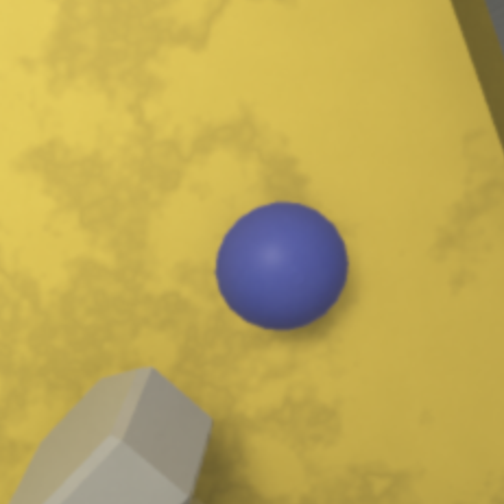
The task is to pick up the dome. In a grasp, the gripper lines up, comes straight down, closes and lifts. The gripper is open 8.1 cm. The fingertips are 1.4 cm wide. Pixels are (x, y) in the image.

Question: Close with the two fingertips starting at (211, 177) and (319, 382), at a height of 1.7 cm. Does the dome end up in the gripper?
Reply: No.
